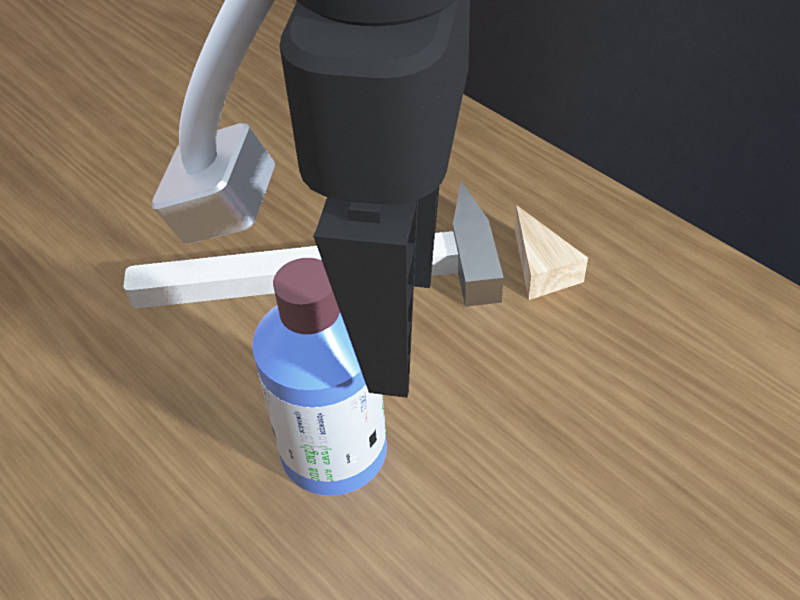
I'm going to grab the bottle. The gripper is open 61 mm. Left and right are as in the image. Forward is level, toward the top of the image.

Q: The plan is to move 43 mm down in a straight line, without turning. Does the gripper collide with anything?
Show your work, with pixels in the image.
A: Path of the gripper's tip: (401, 335) to (404, 389)
Height above the table: 108 mm to 65 mm
Nothing is in the way.
Answer: No
